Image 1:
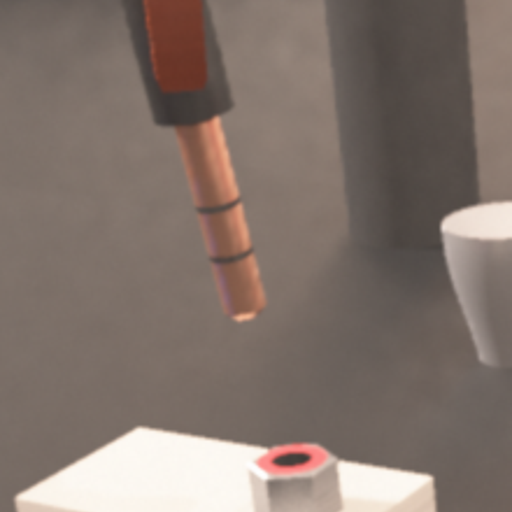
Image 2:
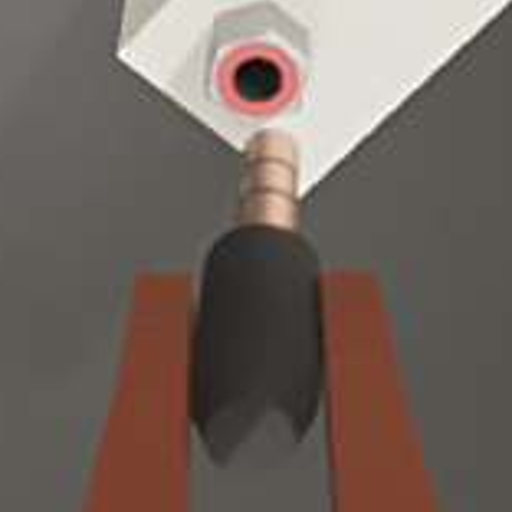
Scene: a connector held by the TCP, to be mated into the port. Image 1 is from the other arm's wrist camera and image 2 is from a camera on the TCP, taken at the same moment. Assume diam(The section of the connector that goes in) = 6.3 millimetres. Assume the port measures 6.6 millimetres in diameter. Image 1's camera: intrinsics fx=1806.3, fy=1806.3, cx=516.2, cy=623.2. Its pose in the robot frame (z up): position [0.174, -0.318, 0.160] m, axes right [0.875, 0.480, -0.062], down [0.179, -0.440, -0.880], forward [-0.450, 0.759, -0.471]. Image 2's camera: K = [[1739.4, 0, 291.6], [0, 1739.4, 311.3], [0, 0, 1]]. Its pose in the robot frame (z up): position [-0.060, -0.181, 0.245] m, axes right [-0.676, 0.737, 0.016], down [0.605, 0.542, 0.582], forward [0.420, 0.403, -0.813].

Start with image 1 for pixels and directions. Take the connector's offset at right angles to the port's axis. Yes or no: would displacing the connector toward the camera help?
Yes
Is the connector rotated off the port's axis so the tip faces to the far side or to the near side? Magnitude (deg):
Far side, 3°
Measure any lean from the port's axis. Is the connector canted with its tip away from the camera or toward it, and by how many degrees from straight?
Tip away from the camera, 3°
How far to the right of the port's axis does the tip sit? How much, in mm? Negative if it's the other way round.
-4
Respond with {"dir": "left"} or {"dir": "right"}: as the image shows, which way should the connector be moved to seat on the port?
{"dir": "right"}
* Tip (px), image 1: [246, 313]
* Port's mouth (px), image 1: [291, 459]
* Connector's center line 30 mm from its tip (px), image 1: [194, 112]
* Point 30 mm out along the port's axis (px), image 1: [266, 269]
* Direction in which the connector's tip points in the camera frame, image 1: [0.17, 0.84, 0.52]
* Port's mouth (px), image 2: [257, 80]
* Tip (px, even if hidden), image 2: [272, 150]
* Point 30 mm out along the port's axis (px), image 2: [257, 210]
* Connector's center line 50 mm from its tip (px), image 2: [253, 385]
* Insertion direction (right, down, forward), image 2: [-0.02, -0.58, 0.81]
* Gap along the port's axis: 23 mm
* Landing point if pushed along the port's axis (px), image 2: [270, 53]
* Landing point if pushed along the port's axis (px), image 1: [266, 459]
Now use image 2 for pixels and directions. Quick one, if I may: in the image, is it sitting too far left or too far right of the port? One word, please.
right
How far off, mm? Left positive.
-2 mm
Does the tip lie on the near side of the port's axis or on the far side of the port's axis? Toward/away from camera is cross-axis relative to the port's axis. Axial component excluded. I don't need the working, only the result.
Near side
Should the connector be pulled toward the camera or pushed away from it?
pushed
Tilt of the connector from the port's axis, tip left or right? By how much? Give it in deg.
Right, 2°
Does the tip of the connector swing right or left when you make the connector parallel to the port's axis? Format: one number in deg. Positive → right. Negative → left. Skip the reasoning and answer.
-2
